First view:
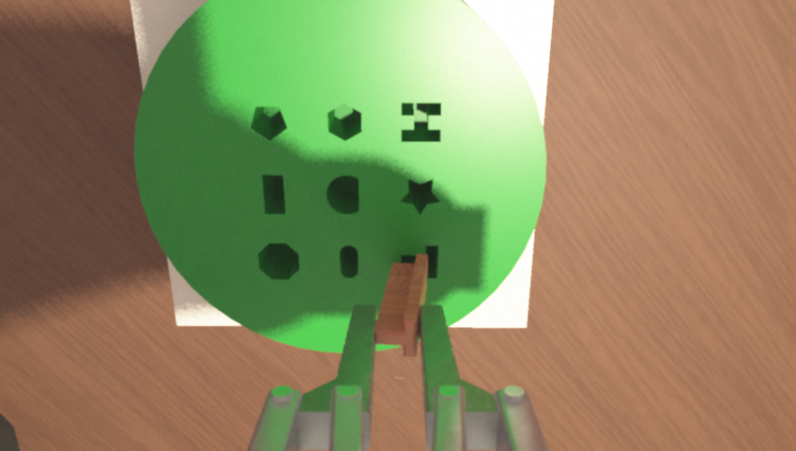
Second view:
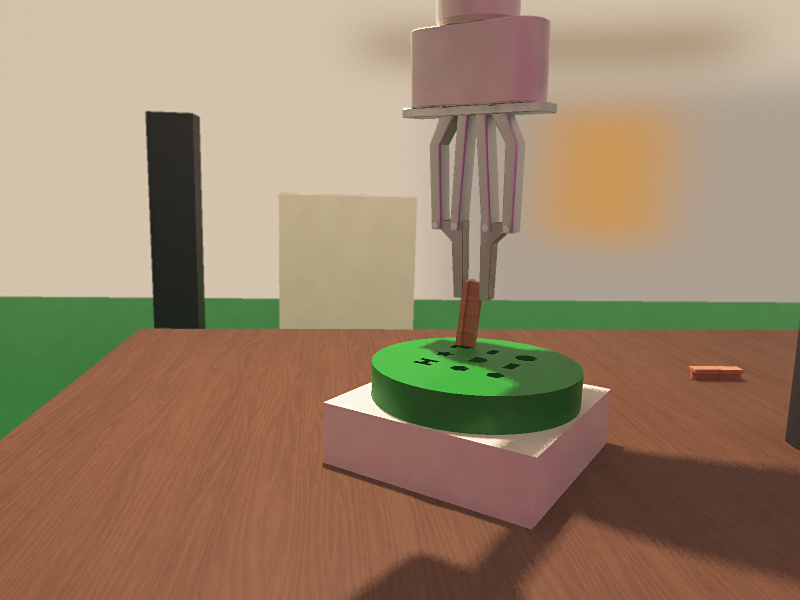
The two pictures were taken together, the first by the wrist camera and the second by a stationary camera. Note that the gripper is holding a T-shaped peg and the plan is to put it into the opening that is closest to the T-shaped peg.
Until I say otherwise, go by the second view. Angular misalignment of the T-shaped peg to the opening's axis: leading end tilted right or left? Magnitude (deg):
4.4 deg left

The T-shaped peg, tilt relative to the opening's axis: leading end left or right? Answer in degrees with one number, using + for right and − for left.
-4.4

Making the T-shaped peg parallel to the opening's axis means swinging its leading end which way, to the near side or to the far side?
near side

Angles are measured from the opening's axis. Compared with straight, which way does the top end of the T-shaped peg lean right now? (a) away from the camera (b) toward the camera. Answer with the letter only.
b

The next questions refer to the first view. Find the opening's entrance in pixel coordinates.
[419, 262]

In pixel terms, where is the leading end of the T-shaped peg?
[410, 268]

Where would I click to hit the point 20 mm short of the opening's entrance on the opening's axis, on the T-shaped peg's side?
[420, 289]

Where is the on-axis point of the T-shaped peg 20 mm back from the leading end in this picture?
[404, 295]

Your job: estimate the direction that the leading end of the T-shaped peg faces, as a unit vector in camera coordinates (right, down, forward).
[0.11, -0.37, 0.92]

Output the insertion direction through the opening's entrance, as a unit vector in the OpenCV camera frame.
[0.01, -0.39, 0.92]

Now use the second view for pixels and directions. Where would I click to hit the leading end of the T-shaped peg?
[466, 345]

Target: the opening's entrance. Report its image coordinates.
[461, 346]

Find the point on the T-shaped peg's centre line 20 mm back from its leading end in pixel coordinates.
[470, 319]

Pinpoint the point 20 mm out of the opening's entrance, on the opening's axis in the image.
[462, 319]

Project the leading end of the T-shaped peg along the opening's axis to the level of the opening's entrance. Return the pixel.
[466, 346]

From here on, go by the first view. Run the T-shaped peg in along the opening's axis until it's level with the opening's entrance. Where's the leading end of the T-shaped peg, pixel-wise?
[410, 267]

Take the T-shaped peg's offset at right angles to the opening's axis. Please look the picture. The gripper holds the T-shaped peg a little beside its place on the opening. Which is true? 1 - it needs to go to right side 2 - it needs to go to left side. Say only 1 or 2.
1

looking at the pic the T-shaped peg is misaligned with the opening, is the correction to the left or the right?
to the right
